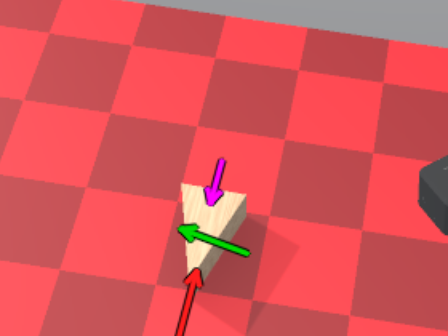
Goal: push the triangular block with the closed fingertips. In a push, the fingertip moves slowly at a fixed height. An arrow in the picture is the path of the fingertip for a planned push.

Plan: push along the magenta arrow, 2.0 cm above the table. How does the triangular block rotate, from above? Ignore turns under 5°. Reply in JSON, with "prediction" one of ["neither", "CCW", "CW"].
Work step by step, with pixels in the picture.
The push goes from (221, 161) to (210, 203).
In the picture, it goes mostly down.
The center of mass is at (206, 229). Projected to the push's height, it's at (206, 222).
The push's line passes through the center of mass.
Pushing down, through the center of mass, slides it with almost no turn.
Answer: {"prediction": "neither"}
